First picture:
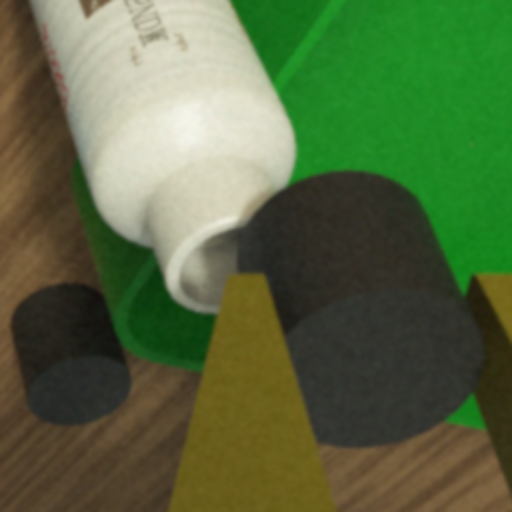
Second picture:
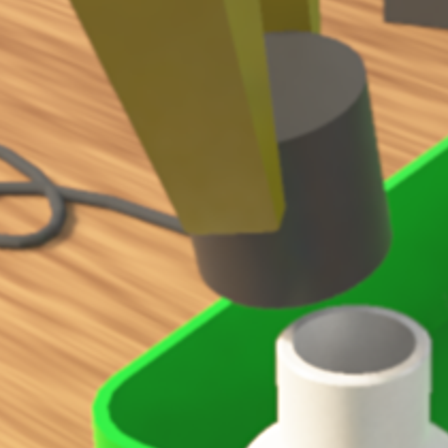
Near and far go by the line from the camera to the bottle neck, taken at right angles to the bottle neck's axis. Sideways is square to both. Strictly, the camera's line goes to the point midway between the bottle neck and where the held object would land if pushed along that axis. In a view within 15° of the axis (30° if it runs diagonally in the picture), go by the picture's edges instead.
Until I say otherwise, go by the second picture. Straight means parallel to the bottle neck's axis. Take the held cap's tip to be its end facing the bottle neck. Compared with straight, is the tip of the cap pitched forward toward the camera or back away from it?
The tip is pitched back away from the camera.
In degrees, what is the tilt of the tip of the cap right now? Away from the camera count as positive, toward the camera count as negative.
+8°
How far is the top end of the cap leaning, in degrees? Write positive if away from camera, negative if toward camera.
-8°
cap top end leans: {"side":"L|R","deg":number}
{"side":"L","deg":8}
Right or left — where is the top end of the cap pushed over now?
It is pushed over to the left.
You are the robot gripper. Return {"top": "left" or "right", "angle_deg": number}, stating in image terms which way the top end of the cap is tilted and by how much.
{"top": "left", "angle_deg": 8}
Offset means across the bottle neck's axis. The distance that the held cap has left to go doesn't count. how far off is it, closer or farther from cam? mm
farther, 11 mm
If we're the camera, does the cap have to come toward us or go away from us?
toward us
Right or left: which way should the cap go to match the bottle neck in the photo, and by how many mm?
Right, 7 mm
